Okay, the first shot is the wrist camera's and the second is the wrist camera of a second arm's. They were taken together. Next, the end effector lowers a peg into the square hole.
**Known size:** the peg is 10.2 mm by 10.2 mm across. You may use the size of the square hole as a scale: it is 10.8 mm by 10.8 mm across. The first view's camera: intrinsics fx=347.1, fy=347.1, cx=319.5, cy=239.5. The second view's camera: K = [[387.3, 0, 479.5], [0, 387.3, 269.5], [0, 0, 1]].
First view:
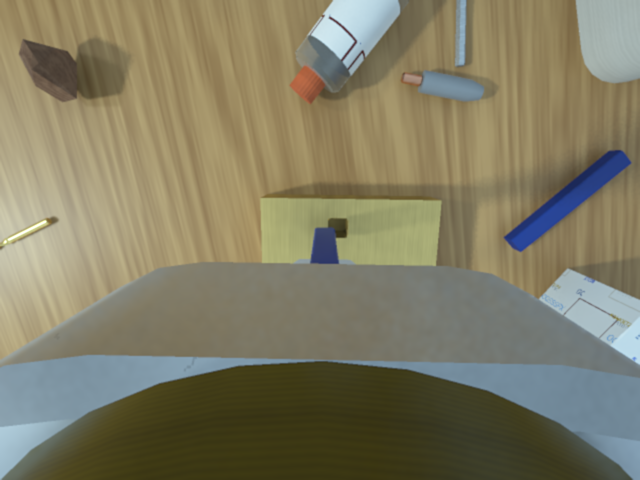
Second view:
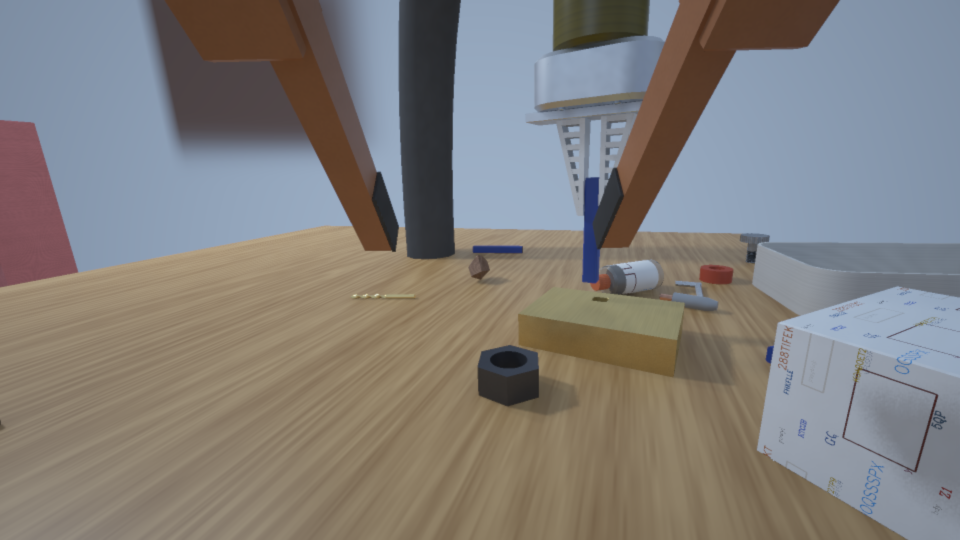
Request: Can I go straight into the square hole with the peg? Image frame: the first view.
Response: Not yet. Move the peg 7.1 mm right and 2.1 mm up in the image. Then guide it straight in.

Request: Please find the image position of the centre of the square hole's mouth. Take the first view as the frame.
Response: (337, 228)

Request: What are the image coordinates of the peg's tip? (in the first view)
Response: (324, 237)

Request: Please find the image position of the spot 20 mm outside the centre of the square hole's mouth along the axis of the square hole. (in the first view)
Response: (339, 235)

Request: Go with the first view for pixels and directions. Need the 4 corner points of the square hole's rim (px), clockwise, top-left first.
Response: (328, 218), (348, 218), (347, 238), (327, 237)

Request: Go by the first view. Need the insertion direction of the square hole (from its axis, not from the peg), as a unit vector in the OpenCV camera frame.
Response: [0.02, -0.22, 0.98]

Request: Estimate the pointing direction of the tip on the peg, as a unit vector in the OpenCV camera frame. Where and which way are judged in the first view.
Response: [0.01, -0.23, 0.97]

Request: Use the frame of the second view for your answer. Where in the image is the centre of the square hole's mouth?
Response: (600, 299)

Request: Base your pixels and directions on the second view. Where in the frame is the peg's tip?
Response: (590, 281)

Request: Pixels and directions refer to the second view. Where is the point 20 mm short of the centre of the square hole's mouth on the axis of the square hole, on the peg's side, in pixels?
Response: (601, 272)

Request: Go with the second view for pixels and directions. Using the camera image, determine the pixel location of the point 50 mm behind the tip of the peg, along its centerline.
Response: (592, 212)

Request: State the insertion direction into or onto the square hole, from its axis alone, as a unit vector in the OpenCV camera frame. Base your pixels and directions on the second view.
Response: [0.03, 0.97, 0.24]

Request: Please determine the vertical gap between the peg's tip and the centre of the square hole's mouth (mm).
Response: 13.6 mm

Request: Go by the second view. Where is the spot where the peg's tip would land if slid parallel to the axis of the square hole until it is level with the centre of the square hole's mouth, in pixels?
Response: (589, 298)

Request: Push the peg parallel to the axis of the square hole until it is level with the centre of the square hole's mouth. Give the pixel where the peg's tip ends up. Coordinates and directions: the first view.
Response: (324, 232)
